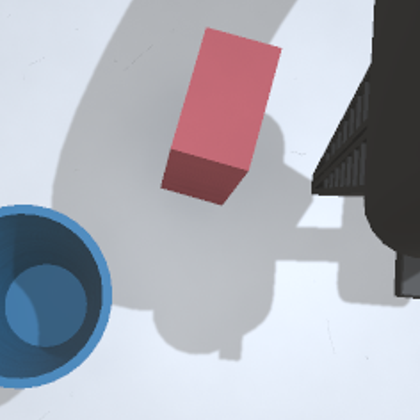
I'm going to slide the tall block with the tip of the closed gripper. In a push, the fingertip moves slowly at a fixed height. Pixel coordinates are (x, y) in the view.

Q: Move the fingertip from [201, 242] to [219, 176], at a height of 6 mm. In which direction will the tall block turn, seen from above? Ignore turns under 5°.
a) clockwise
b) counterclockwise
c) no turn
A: b

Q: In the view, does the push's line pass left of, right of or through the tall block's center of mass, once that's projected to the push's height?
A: Right of it

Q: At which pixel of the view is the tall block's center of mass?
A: [214, 125]

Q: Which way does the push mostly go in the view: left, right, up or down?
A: up
